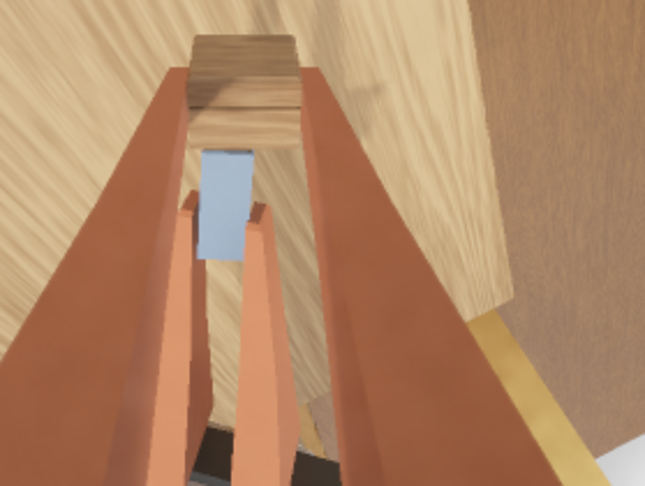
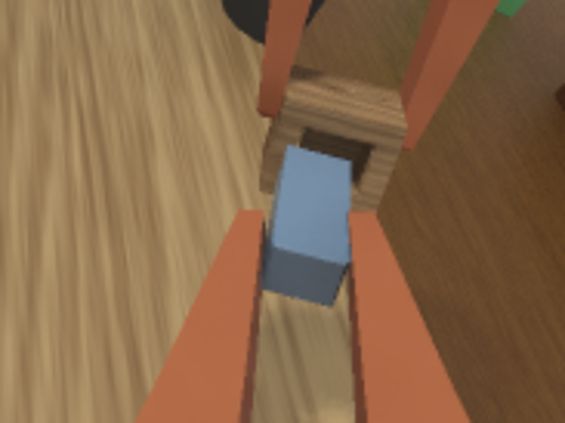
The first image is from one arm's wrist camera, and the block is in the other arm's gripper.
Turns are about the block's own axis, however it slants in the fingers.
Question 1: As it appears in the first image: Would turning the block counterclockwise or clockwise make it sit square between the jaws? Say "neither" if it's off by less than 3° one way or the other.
clockwise
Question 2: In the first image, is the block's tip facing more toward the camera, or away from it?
toward
